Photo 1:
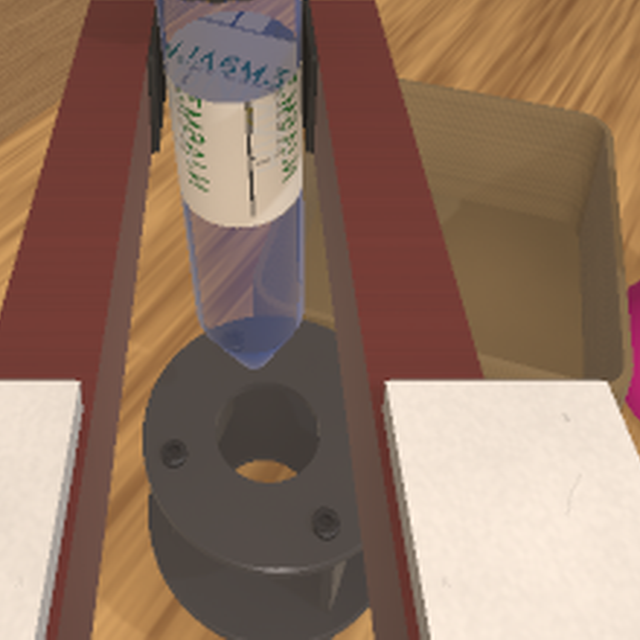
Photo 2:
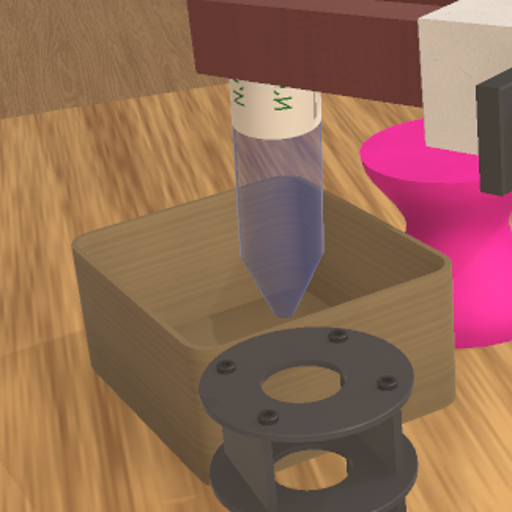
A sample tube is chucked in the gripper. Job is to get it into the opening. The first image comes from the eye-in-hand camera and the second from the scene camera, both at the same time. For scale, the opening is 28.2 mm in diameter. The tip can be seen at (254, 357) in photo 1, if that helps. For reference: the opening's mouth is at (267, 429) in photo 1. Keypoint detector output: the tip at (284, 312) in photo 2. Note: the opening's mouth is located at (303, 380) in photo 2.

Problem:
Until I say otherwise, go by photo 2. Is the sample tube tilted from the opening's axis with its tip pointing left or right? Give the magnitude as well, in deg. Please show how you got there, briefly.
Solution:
Tip at (284, 312)
50 mm back along its center line: (278, 175)
If it were straight, that would be at (270, 167)
The difference has a component of 7.1 px right
At about 3.31 px/mm, that's 7.1 / 3.31 = 2.1 mm
Its top leans asin(2.1 / 50) = 2° that way, so its tip points left
Answer: 2° left
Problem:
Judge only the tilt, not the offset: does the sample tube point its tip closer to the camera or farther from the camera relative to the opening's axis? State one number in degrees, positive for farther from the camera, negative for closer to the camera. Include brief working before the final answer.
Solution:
Tip at (284, 312)
50 mm back along its center line: (278, 175)
If it were straight, that would be at (270, 167)
The difference has a component of 7.0 px closer to the camera
At about 1.21 px/mm, that's 7.0 / 1.21 = 5.8 mm
Its top leans asin(5.8 / 50) = 7° that way, so its tip points farther from the camera
Answer: +7
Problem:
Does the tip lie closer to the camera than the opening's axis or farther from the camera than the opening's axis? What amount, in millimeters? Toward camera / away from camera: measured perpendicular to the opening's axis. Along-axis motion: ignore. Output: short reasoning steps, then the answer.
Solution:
Photo 2: tip at (284, 312), opening at (303, 380)
Photo 1: tip at (254, 357), opening at (267, 429)
Let g be the gap along the axis, d the offset away from photo 2's camera, and s the offset to the right in photo 2
s ≈ -4.1 mm
In photo 2 it looks 22.3 mm out along the axis: 0.86 g + 0.5 d = 22.3
In photo 1 it looks -3.9 mm across the axis (right is positive): 0.67 d + 0.74 s = -3.9
Solving: g = 26.7 mm, d = -1.3 mm
Answer: 1.3 mm closer
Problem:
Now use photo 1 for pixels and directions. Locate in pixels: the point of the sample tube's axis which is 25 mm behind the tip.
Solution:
(249, 298)
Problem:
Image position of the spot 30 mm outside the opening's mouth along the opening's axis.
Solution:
(269, 355)
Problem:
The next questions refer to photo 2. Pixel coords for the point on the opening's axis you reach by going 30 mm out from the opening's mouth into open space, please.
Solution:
(296, 300)
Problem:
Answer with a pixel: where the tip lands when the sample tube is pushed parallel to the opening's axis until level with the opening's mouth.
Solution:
(290, 383)
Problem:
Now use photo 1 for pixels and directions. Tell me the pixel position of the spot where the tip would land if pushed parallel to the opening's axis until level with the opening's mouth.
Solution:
(252, 422)
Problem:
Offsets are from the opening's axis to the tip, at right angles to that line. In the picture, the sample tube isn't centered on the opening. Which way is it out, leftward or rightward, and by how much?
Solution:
Leftward, 3.9 mm
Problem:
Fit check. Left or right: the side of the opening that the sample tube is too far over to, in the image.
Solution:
Left
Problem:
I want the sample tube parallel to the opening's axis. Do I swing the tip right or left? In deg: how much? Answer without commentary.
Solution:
3° left
